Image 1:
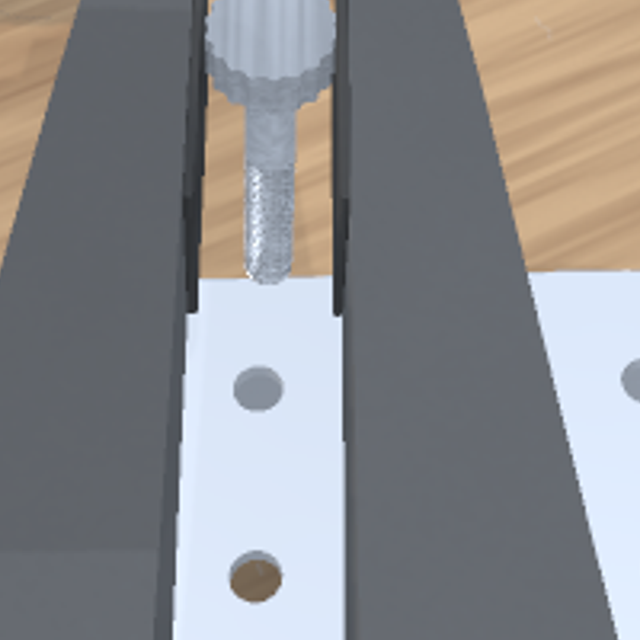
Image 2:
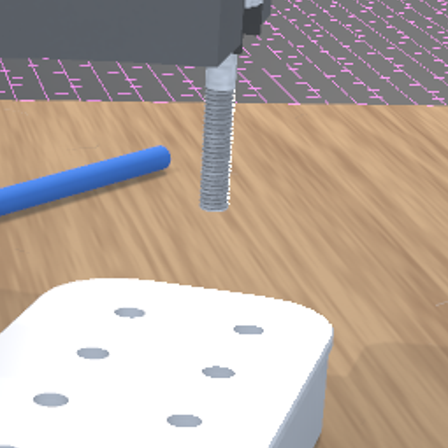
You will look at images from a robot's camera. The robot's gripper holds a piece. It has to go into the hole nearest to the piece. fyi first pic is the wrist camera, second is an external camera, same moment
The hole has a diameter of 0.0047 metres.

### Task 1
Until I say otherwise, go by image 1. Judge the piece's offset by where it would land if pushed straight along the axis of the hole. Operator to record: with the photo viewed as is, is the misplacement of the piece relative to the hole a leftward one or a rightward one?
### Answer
Rightward
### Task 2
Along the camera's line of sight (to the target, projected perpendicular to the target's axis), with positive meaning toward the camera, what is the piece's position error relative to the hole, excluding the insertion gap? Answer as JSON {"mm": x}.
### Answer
{"mm": 1.9}
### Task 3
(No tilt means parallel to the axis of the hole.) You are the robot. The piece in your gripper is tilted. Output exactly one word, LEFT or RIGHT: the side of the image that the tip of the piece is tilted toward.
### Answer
LEFT
